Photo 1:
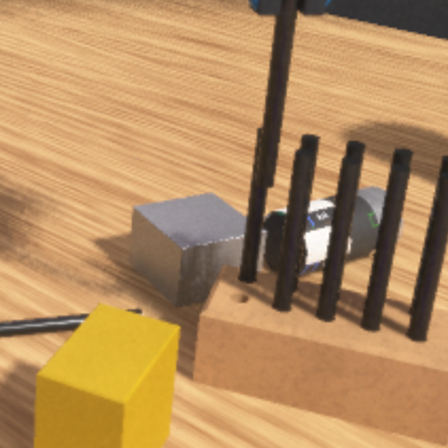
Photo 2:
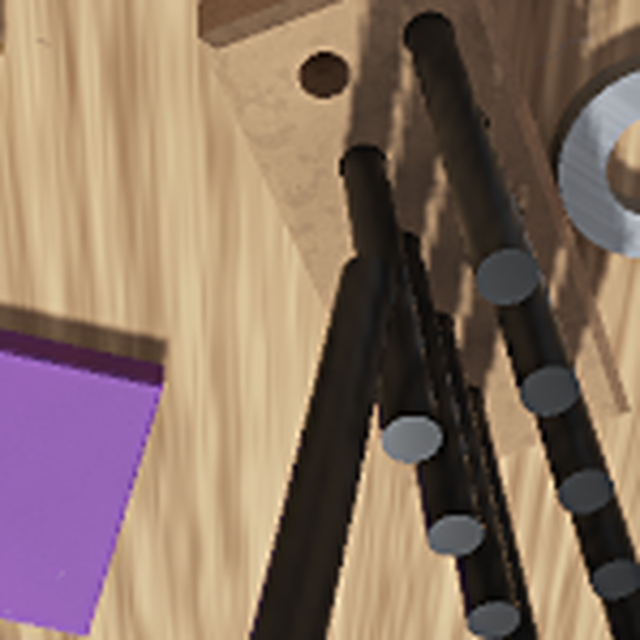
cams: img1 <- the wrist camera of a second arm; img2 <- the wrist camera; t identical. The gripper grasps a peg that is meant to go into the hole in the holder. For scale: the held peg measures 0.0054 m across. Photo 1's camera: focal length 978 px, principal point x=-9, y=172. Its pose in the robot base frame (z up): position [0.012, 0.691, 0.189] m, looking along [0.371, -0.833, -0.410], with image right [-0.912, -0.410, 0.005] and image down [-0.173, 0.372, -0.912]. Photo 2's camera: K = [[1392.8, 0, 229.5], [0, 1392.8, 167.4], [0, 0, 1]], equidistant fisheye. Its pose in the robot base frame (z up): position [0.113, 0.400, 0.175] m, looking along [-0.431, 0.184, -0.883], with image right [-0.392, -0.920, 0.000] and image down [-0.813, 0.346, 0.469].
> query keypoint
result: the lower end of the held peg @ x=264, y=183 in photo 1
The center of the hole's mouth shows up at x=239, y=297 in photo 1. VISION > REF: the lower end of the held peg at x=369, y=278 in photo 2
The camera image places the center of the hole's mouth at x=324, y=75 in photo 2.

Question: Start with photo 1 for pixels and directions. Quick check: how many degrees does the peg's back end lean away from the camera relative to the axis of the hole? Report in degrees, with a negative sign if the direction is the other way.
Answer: -14
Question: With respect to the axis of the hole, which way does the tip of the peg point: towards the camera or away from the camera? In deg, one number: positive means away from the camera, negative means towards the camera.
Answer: 14
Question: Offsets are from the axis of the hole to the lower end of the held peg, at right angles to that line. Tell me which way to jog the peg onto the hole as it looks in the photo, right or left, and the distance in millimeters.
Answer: Left, 3.1 millimeters
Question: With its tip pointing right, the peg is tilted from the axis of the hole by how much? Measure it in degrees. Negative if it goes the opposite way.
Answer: 0
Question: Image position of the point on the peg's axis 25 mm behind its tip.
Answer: x=273, y=113
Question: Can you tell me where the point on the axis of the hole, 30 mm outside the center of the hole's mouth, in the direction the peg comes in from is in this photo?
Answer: x=250, y=212
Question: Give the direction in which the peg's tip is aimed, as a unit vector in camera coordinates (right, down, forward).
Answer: [0.07, 0.79, 0.61]
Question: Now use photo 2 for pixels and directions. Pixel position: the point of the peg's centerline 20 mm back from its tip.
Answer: x=335, y=431
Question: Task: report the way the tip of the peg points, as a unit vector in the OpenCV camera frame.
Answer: [0.21, -0.56, 0.80]
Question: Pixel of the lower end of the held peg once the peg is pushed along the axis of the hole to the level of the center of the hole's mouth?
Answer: x=339, y=94
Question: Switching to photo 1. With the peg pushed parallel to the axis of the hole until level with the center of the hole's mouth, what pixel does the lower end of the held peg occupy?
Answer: x=249, y=299
